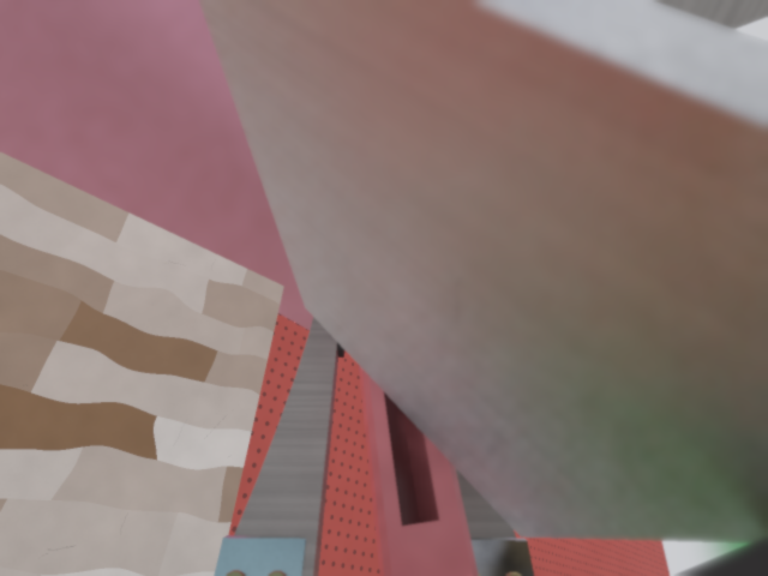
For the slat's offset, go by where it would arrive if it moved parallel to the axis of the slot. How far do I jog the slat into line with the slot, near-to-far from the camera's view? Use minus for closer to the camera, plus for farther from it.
+8.6 mm

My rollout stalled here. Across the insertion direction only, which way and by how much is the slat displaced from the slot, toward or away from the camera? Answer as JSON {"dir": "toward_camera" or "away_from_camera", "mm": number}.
{"dir": "toward_camera", "mm": 8.6}

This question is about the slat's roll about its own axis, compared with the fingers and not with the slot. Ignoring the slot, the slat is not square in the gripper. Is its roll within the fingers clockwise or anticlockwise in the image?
Anticlockwise

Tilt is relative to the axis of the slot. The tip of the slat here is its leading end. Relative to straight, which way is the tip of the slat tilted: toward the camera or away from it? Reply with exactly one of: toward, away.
away

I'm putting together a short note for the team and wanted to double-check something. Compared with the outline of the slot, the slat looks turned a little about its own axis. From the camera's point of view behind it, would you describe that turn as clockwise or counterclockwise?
Counterclockwise

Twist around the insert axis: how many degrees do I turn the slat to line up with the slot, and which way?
35°, clockwise

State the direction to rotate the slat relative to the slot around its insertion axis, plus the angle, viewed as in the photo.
clockwise, 35°

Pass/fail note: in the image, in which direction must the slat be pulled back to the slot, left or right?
Left

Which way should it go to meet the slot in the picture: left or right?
Left

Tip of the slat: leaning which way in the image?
Right

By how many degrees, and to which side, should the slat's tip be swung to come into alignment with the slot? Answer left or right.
2 degrees, left
